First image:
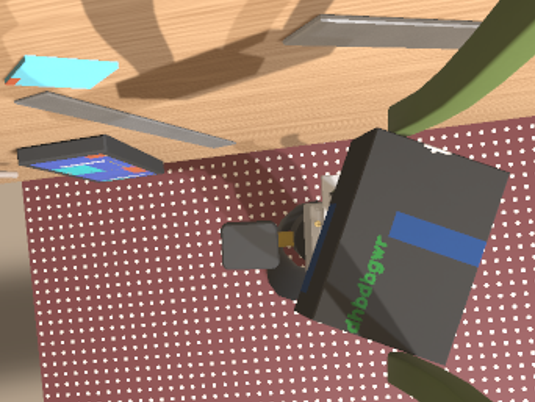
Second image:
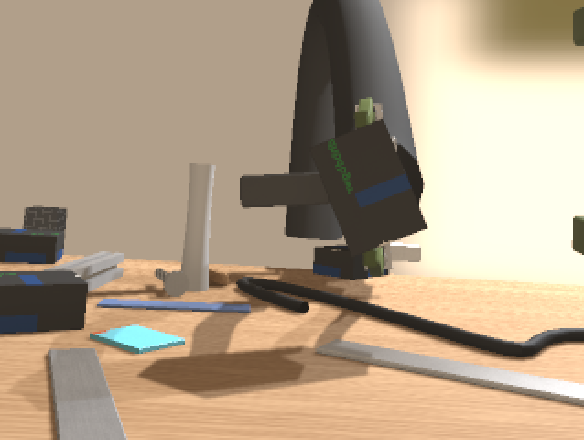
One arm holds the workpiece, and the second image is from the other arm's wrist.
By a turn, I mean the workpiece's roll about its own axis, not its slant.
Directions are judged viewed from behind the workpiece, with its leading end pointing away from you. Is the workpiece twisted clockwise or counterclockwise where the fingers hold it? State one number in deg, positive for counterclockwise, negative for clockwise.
-18
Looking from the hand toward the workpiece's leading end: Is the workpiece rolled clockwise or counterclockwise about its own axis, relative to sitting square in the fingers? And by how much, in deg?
clockwise, 18 degrees
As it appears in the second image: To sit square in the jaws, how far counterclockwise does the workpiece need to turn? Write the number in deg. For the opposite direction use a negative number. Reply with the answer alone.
-18
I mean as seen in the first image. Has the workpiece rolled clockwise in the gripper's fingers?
yes
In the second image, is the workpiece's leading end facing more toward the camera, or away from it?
toward
